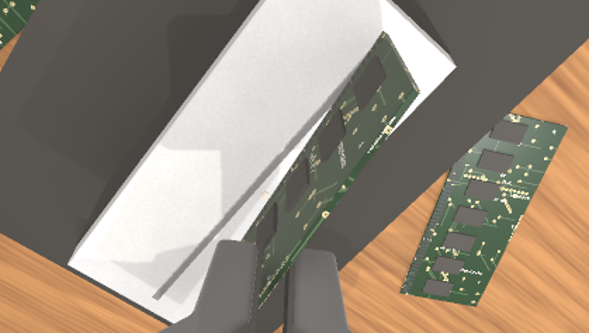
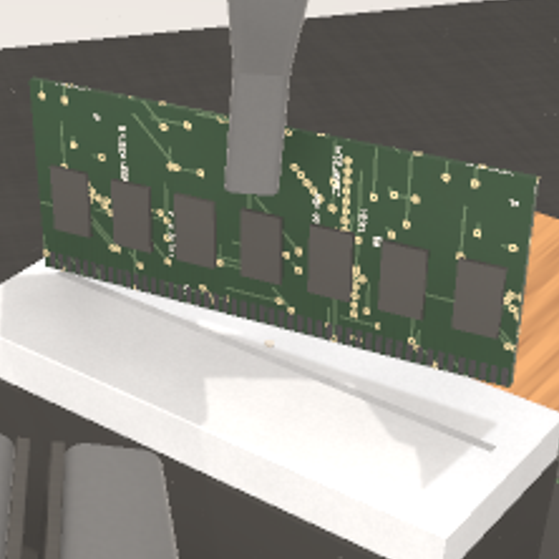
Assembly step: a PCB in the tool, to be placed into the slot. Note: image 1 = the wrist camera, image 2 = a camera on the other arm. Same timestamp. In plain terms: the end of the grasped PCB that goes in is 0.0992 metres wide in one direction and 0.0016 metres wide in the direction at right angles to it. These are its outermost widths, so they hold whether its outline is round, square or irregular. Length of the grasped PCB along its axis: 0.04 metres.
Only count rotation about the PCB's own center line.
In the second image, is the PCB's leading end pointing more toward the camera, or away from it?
away
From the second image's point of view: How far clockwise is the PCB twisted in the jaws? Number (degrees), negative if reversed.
+25
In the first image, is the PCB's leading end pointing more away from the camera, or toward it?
away
